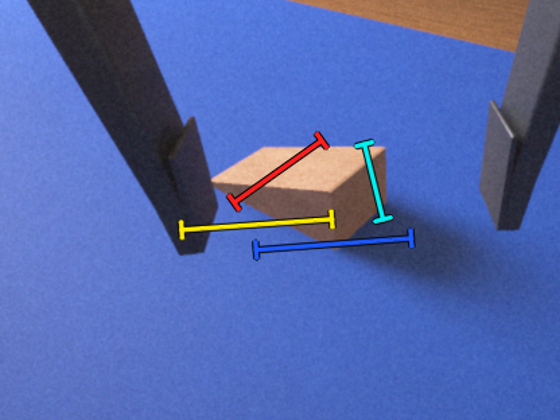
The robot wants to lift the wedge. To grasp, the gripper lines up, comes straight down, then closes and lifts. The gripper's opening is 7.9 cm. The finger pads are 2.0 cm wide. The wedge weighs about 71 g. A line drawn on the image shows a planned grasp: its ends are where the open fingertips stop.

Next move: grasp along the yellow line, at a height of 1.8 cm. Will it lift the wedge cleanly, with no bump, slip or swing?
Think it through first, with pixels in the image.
Open fingertips: (181, 229) and (331, 219)
Way in: a finger hits the wedge at (329, 192).
Answer: No
